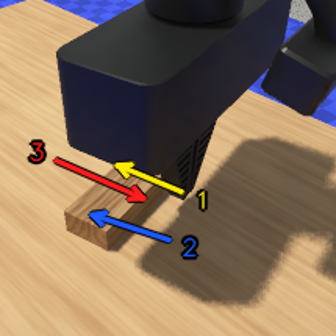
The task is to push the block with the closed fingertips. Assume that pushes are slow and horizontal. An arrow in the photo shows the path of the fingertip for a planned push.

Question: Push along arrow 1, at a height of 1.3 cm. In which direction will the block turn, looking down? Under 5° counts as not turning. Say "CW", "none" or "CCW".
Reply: CCW

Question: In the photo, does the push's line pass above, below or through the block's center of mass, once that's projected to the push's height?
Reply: Above it
